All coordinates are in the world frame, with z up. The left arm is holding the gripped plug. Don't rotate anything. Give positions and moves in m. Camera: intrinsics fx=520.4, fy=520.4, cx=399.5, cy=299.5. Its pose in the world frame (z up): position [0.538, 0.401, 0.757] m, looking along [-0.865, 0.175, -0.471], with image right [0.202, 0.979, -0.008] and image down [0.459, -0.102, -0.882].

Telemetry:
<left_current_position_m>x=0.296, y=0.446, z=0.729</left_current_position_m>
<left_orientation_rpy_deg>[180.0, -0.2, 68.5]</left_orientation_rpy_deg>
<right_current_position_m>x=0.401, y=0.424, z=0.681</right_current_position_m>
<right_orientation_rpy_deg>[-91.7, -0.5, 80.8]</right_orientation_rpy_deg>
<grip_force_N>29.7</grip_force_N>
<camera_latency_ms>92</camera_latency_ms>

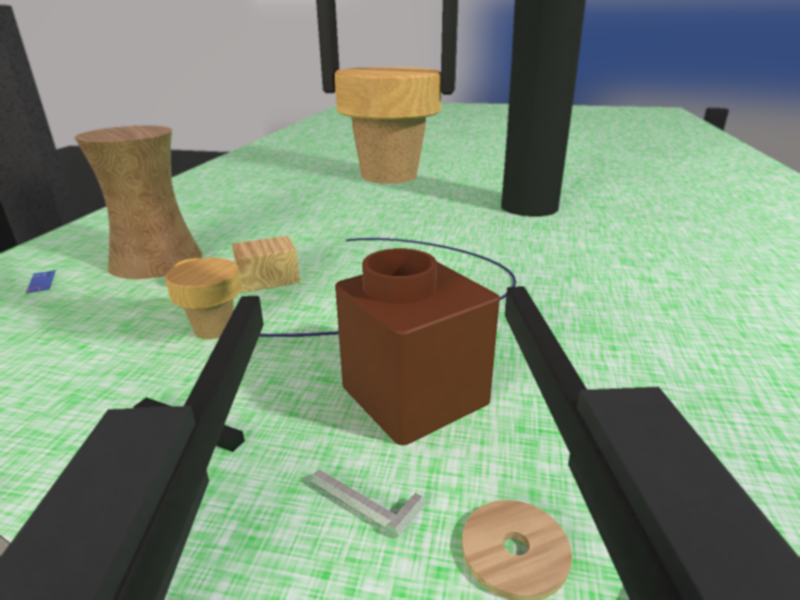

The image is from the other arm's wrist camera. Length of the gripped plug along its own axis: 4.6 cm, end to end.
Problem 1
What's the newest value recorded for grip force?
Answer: 29.7 N
